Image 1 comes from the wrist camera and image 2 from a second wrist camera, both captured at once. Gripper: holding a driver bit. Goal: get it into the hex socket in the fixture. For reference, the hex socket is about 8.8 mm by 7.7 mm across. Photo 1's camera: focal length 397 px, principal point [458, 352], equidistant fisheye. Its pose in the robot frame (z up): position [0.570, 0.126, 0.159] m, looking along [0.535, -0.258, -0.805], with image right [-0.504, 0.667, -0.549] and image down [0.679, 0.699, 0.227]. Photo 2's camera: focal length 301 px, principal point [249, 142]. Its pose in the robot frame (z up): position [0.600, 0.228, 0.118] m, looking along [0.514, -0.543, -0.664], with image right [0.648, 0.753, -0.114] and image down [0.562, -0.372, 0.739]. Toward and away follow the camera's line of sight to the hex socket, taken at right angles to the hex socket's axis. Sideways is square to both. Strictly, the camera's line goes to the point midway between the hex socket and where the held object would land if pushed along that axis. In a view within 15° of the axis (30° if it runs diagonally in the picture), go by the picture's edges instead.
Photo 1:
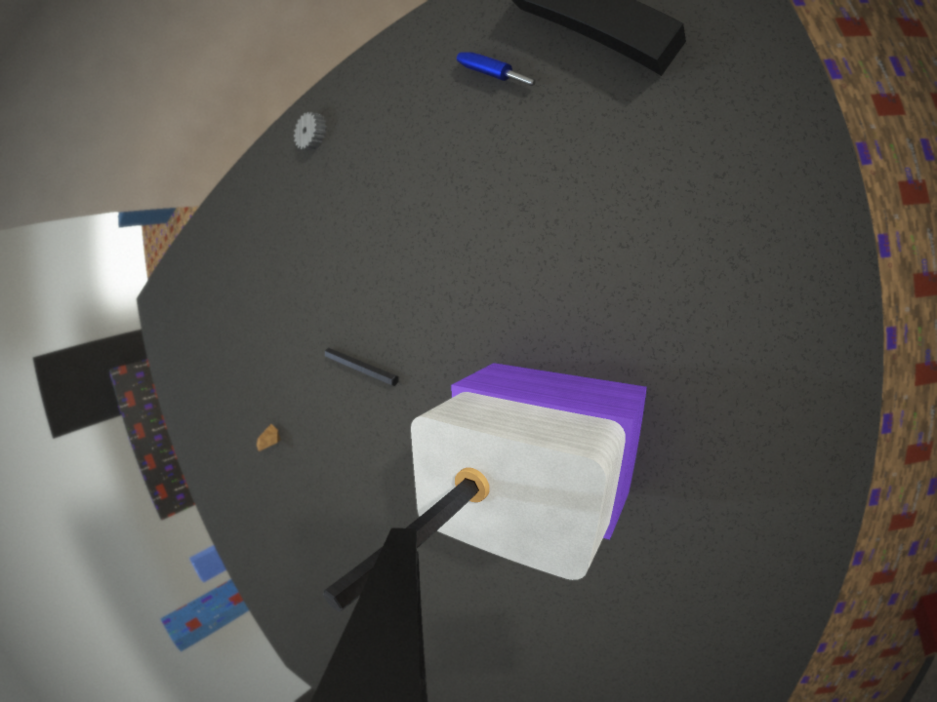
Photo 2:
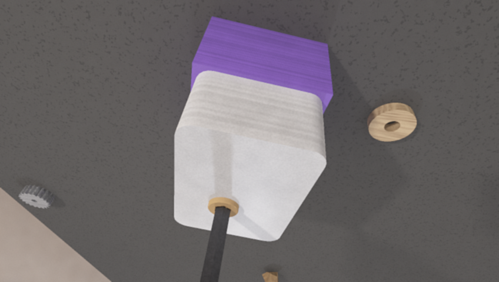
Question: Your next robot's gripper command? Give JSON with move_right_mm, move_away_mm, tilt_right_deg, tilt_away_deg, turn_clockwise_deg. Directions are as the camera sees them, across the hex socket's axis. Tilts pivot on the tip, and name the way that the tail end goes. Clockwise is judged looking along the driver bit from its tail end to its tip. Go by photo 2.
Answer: {"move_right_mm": 0.0, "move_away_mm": 0.2, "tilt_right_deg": 0, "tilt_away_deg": 0, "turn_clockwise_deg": 0}
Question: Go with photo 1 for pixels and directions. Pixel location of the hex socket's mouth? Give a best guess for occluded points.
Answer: [469, 487]
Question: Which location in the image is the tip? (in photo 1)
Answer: [469, 487]
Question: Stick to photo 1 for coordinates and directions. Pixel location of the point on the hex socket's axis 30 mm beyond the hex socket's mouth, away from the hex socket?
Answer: [423, 527]
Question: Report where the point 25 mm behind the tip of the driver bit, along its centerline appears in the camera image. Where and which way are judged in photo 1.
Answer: [432, 520]
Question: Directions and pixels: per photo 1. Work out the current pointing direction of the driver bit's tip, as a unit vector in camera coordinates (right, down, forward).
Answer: [0.55, -0.23, 0.80]
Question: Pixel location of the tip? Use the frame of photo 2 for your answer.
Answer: [222, 210]
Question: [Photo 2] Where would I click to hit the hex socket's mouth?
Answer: [222, 210]
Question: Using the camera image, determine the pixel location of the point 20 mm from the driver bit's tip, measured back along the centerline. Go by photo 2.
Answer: [214, 250]
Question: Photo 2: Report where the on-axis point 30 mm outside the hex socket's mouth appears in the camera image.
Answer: [210, 273]
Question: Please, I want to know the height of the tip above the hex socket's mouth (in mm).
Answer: 0.2
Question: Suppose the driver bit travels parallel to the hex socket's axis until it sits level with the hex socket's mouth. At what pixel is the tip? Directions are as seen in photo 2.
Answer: [222, 210]
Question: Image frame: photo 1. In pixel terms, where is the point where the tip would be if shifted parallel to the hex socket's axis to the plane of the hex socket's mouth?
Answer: [470, 487]
